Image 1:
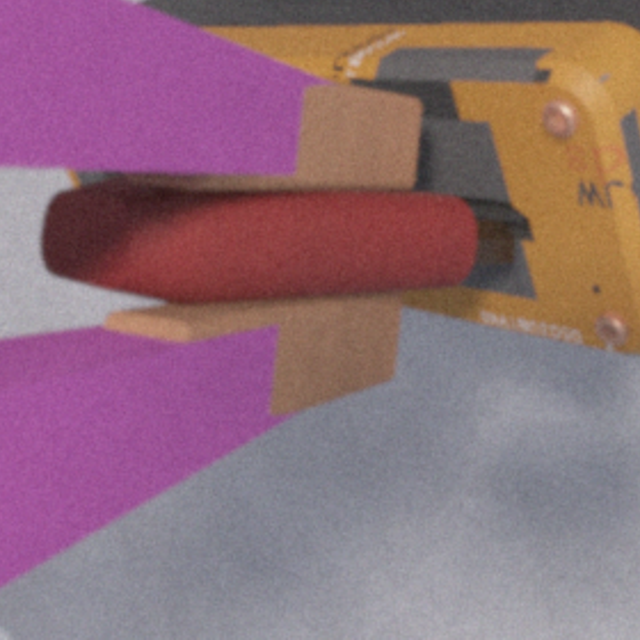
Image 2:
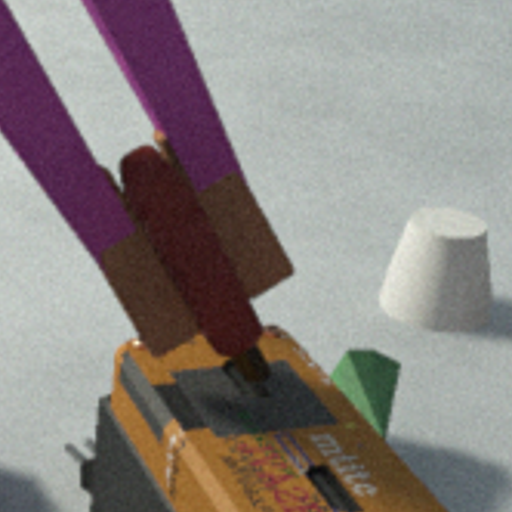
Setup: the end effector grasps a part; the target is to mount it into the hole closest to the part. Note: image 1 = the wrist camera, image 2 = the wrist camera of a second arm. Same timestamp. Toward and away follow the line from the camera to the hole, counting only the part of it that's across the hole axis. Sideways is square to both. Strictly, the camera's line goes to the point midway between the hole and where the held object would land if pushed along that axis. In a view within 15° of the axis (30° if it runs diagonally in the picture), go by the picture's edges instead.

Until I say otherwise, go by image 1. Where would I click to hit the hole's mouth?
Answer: [481, 216]
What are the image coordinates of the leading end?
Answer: [469, 235]
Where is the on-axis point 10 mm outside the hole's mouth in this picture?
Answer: [426, 262]
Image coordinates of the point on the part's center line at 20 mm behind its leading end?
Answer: [338, 236]
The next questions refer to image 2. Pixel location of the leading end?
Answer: [248, 363]
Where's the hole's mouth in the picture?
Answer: [243, 378]
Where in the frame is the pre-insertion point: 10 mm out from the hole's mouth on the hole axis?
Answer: [249, 329]
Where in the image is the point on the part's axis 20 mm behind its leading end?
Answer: [205, 282]
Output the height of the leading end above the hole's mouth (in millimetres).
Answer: 2.9
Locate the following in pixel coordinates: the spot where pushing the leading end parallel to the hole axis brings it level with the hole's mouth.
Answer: [246, 377]
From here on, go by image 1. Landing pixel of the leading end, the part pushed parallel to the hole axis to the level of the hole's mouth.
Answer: [484, 222]
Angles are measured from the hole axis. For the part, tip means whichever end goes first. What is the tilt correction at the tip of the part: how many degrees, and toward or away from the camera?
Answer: 18° toward the camera
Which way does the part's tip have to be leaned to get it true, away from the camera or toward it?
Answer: Toward
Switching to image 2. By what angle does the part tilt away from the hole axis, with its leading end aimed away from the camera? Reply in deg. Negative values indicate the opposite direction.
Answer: 15
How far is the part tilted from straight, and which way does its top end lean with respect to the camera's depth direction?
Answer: 15 degrees, top end toward the camera
